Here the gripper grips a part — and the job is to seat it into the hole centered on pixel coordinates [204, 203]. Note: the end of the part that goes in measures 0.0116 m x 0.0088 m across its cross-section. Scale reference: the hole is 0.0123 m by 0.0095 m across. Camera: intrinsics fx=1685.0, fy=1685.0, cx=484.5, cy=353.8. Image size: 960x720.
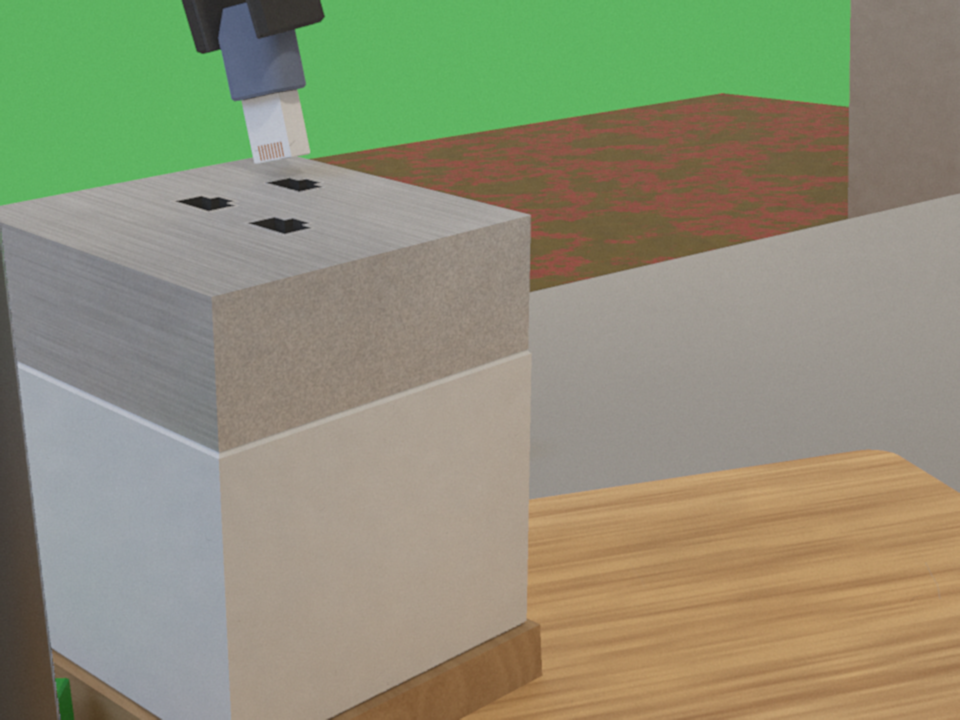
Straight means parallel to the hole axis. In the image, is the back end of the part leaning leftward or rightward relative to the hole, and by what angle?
Leftward, 10°
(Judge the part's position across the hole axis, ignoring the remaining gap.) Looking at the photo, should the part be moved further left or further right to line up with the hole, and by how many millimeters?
Further left, 17.5 mm
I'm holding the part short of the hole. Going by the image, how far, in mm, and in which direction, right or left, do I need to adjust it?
17.5 mm, left
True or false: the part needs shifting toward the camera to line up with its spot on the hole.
True
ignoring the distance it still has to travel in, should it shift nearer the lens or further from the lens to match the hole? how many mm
nearer the lens, 25.5 mm
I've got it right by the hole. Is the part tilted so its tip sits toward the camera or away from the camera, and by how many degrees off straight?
Tip toward the camera, 13°
